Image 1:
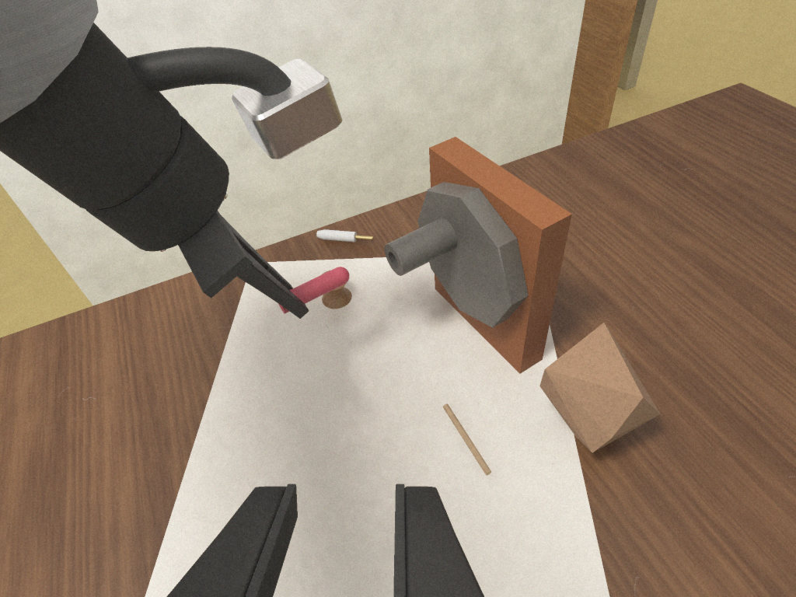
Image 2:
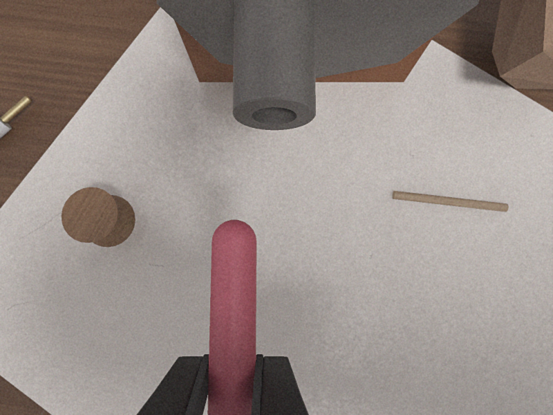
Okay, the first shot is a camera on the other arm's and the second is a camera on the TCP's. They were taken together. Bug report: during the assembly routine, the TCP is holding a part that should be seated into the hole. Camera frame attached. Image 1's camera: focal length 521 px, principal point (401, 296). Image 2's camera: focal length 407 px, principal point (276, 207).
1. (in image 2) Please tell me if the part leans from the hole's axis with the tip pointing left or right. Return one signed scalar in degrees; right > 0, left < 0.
0
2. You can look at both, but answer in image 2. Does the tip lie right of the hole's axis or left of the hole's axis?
Left
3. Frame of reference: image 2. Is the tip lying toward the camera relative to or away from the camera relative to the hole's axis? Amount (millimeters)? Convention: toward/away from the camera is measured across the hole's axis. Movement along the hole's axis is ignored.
Away, 2.8 mm
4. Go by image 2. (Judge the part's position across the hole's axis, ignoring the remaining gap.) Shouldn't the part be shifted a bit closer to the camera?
Yes
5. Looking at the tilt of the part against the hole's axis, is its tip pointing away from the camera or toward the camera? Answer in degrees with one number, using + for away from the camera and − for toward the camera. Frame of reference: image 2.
0
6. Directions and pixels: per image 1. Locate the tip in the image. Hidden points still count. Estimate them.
(348, 272)
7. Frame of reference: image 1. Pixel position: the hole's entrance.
(393, 260)
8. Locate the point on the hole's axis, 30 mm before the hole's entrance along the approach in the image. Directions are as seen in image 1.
(353, 279)
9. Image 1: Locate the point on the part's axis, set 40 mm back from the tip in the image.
(293, 299)
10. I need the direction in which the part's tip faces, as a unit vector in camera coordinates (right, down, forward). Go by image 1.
[0.84, -0.44, 0.32]
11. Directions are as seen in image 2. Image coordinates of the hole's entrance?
(274, 116)
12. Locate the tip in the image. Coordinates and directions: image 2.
(234, 220)
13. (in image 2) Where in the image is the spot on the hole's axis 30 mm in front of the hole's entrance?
(274, 223)
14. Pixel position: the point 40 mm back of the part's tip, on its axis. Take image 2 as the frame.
(232, 375)
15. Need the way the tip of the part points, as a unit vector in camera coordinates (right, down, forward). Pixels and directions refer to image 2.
[0.00, -0.99, 0.16]
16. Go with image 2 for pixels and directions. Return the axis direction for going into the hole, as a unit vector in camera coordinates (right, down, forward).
[0.00, -0.99, 0.16]
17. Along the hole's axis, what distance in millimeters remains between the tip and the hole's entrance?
28.7 mm
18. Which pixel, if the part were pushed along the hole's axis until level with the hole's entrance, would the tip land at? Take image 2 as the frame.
(236, 119)
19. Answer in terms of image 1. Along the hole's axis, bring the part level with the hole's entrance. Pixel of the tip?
(385, 254)
